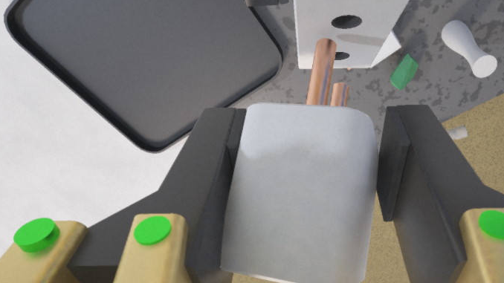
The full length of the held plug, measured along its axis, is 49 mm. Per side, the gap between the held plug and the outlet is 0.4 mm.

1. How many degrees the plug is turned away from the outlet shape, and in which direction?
16° counterclockwise

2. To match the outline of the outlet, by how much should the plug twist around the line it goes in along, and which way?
Clockwise, 16°.

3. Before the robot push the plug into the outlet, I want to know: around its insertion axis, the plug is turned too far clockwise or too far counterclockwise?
Too far counterclockwise

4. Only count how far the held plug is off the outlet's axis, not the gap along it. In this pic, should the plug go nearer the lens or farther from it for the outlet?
Nearer

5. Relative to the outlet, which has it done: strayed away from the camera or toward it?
away

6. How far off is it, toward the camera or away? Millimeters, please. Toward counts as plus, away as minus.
-5.0 mm

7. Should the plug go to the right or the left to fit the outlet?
It should go to the right.

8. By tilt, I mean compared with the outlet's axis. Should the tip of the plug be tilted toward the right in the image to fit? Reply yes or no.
no

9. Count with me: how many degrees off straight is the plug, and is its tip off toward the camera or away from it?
12 degrees, away from the camera.

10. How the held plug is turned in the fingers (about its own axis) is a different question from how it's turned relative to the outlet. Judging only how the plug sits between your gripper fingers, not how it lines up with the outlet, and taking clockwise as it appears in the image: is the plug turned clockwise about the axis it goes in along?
No
